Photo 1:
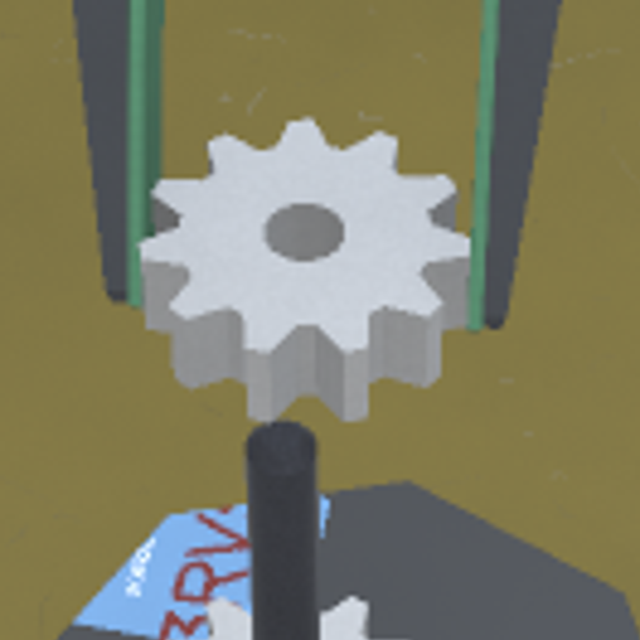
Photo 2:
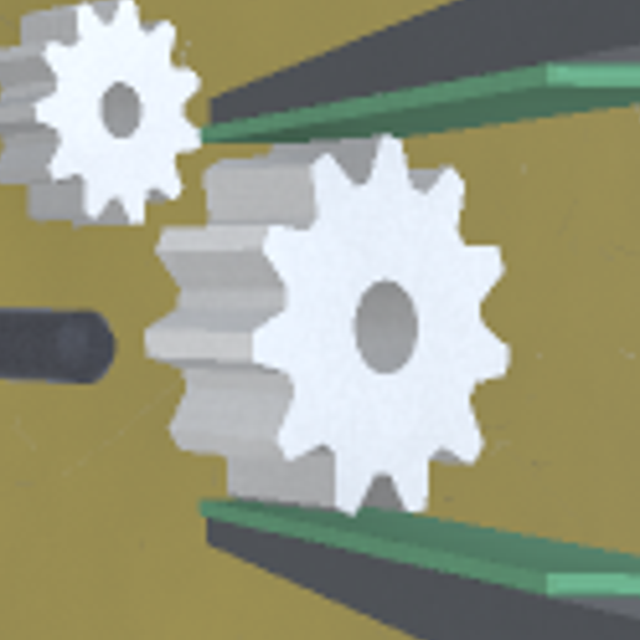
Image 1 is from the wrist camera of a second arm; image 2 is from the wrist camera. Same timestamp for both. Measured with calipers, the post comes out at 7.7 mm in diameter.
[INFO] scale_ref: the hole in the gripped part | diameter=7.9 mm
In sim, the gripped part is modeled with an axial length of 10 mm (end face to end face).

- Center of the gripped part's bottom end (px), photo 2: x=275, y=324
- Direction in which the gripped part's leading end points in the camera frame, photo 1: [0.07, 0.76, 0.65]
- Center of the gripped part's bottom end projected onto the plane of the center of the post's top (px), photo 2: x=93, y=320
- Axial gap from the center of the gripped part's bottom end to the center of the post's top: 19 mm
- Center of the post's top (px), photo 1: x=281, y=436
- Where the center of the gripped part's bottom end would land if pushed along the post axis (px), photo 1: x=307, y=430
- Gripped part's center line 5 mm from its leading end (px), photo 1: x=304, y=267
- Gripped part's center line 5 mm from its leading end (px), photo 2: x=330, y=326
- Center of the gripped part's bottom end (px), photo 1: x=305, y=302
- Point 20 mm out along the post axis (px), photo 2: x=290, y=354
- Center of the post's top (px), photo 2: x=101, y=347
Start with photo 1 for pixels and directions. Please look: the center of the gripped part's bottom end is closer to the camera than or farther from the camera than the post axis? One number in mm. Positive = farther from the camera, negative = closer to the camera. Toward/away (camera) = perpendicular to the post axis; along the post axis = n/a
1
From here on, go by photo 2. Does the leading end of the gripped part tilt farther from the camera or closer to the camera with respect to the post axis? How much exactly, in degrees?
0°
